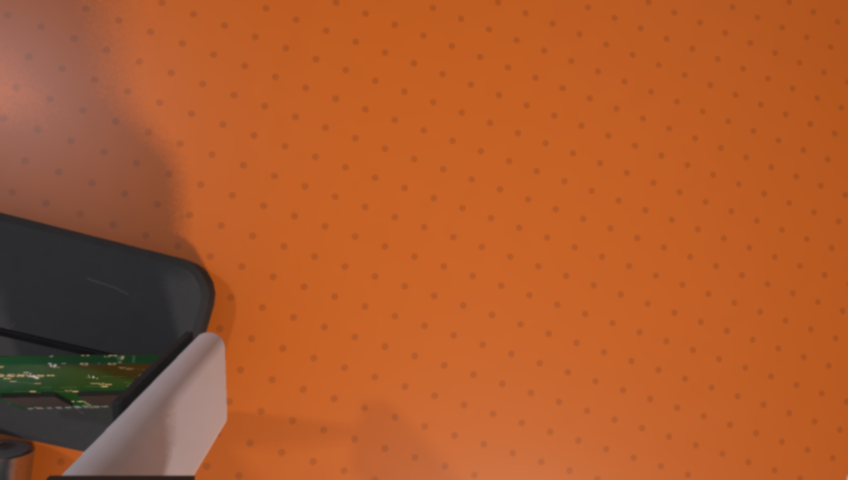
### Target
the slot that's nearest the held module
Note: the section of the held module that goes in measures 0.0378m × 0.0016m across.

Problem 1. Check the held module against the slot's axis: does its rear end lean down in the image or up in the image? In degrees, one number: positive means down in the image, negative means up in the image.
-15
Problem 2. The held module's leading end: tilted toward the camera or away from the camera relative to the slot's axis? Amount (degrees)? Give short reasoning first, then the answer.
Leading end at (111, 403)
50 mm back along its center line: (54, 363)
If it were straight, that would be at (1, 463)
The difference has a component of 73.8 px toward the camera
At about 6.45 px/mm, that's 73.8 / 6.45 = 11.4 mm
Its rear end leans asin(11.4 / 50) = 13° that way, so its leading end points away from the camera
=> away, 13°
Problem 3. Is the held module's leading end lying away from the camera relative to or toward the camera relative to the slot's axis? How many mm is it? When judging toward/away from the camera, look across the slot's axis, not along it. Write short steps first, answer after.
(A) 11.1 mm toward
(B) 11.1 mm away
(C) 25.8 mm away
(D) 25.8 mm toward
Leading end at (111, 403), slot at (48, 342)
Gap along the axis ≈ 5.6 mm
Pushed straight in, it lands at (119, 399)
Its miss has a component of 47.2 px toward the camera
Scale that way ≈ 4.26 px/mm
Offset = 47.2 / 4.26 = 11.1 mm
=> A
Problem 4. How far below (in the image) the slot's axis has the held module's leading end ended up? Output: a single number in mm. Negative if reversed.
19.5
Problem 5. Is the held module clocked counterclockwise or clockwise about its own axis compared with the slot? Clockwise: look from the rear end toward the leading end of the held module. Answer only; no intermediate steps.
counterclockwise
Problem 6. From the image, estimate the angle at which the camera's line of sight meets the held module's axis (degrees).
13°
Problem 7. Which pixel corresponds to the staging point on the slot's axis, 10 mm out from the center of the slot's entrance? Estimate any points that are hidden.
(29, 347)
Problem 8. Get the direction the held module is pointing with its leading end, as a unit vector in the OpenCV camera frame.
[-0.25, 0.37, 0.89]
